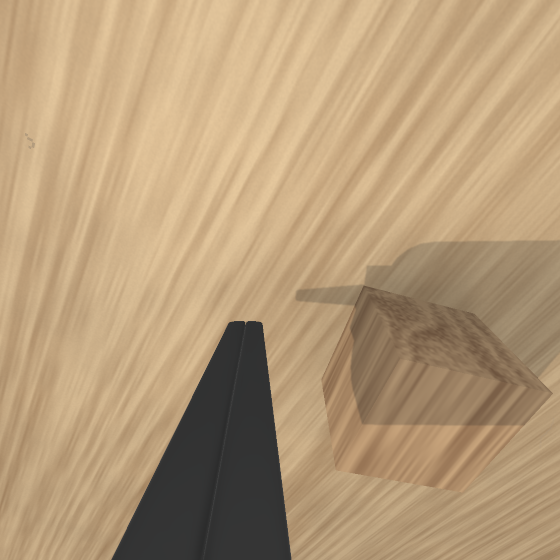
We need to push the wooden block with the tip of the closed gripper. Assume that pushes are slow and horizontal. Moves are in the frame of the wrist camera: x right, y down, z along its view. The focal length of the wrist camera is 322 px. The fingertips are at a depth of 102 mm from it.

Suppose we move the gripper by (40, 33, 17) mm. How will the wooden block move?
It slides, and turns counterclockwise by about 30° (seen from above).

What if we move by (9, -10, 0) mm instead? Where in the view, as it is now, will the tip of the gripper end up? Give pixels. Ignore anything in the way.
(273, 293)

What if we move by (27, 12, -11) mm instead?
(336, 375)

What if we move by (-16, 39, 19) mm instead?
(210, 422)

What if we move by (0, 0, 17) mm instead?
(250, 319)

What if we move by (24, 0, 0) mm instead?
(323, 326)

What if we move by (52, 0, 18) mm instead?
(390, 319)
